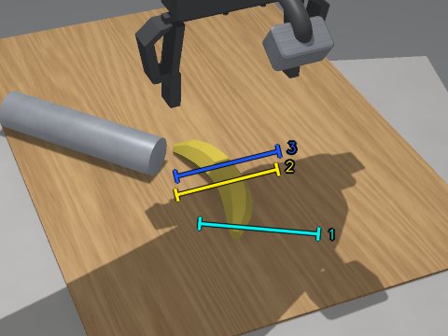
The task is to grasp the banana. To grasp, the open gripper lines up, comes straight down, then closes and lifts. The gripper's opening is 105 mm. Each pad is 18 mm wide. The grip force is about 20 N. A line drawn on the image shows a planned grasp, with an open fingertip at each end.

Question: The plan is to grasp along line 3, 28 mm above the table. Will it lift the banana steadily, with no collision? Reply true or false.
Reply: false
